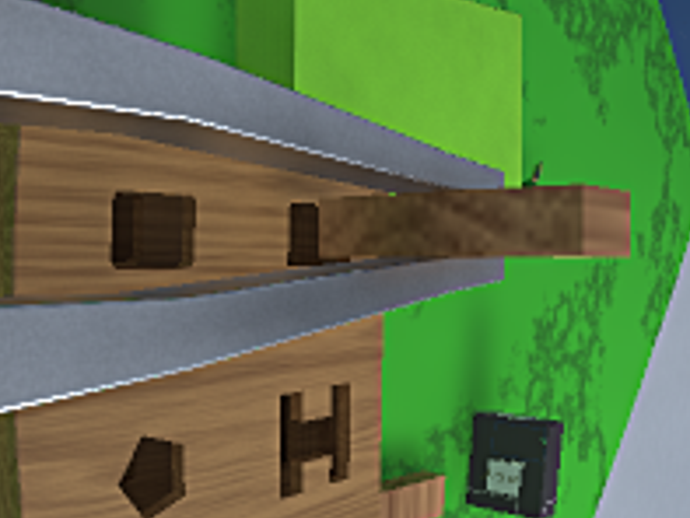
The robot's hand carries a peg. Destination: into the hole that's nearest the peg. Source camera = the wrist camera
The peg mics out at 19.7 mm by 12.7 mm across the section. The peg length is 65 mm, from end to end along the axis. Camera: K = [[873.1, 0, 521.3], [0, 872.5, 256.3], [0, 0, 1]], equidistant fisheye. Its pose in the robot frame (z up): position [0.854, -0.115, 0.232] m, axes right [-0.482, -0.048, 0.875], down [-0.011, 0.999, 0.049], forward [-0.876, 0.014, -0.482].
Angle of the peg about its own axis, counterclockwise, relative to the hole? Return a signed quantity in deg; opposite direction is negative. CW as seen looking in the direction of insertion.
0

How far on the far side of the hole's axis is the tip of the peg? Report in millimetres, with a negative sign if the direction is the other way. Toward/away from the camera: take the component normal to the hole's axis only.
0.0

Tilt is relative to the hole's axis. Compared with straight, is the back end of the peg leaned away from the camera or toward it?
Toward the camera

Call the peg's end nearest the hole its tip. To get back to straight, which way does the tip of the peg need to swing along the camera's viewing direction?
Toward the camera

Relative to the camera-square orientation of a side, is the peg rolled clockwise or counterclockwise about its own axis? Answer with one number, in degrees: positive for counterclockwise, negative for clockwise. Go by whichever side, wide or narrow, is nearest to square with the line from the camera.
-3

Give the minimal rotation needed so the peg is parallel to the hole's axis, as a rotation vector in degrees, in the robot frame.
[-3, -3, 0]

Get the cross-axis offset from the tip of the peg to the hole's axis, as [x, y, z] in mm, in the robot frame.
[0.0, 1.8, 0.0]

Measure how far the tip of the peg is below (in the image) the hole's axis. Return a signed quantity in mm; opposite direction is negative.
-1.8

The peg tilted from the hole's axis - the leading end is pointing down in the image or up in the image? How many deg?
down, 3 degrees
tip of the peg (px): (348,228)
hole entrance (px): (320,235)
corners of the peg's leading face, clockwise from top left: (318,198), (377,202), (377,256), (317,256)
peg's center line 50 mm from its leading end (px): (538,223)
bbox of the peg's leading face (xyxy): [317, 198, 377, 256]
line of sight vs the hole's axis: 48 degrees
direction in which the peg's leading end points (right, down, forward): [-0.85, 0.00, 0.53]
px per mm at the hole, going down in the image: 4.3
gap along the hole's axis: 8.4 mm
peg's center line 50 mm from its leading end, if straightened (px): (544,236)
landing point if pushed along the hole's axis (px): (321,227)
